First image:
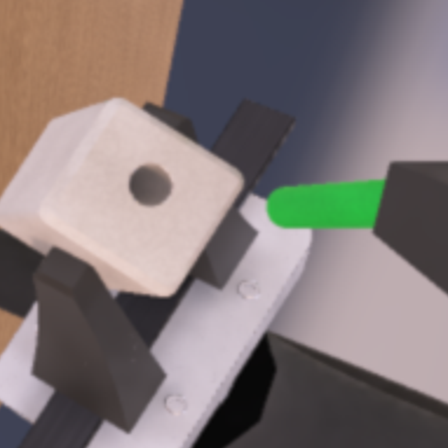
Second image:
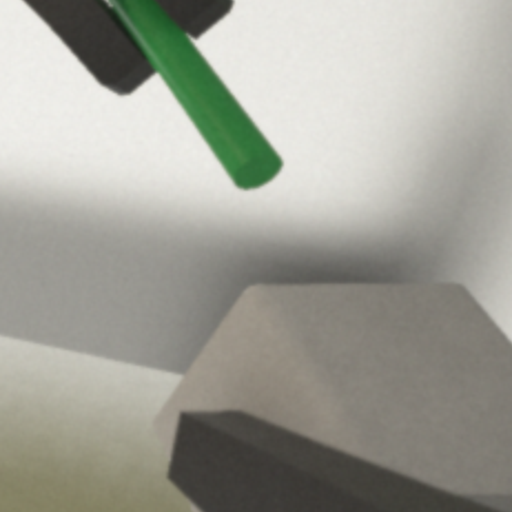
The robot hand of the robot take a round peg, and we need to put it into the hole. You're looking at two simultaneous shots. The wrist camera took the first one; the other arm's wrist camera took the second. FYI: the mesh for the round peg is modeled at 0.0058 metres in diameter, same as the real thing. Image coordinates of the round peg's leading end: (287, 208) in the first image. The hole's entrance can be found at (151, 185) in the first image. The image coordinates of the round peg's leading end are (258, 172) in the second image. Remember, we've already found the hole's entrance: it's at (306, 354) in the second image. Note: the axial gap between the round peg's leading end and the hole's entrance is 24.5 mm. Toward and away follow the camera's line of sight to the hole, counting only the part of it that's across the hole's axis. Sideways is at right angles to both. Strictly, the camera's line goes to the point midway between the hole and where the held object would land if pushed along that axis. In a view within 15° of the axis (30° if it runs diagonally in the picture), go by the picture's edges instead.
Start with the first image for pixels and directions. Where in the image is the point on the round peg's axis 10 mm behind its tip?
(334, 205)

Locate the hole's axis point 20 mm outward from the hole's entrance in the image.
(214, 178)

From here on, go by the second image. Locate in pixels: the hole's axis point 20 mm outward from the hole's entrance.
(236, 245)

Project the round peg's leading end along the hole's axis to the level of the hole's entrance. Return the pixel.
(352, 302)

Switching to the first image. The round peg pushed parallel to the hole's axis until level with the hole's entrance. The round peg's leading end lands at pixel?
(198, 212)

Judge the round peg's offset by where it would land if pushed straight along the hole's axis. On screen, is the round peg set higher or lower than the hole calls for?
lower

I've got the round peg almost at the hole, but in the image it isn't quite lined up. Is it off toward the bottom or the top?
bottom

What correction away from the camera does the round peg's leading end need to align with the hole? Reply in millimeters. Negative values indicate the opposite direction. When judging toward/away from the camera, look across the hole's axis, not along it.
-7.1

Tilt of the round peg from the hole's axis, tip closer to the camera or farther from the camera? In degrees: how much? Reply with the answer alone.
0°

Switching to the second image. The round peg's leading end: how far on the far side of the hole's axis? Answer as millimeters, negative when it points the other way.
-5.7

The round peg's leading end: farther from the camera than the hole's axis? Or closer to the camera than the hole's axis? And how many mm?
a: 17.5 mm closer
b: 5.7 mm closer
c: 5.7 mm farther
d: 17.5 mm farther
b
